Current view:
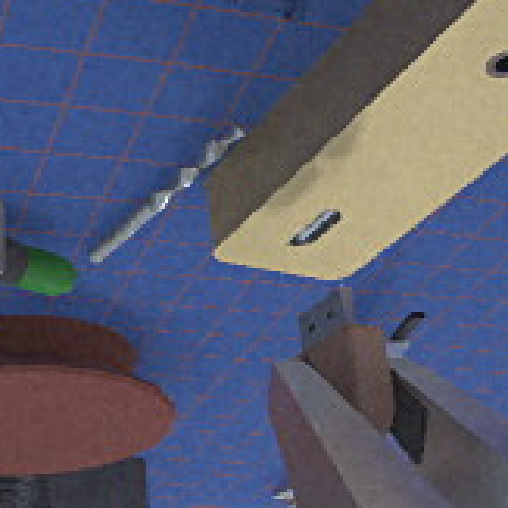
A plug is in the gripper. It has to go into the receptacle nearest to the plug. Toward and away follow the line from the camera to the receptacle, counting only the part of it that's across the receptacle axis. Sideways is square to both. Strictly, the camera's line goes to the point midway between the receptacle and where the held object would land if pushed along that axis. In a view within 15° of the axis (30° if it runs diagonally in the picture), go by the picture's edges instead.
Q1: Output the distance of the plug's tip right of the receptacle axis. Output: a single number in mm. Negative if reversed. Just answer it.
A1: -0.2

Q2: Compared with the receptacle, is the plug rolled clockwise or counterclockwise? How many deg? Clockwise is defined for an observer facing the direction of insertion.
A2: 0 degrees

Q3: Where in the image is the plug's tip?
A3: x=327, y=302

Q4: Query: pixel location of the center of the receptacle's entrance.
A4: x=316, y=229

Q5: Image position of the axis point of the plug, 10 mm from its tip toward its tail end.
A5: x=334, y=350

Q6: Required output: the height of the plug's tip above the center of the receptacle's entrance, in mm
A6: 16.0

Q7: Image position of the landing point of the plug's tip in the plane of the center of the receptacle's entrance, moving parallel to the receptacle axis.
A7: x=315, y=228
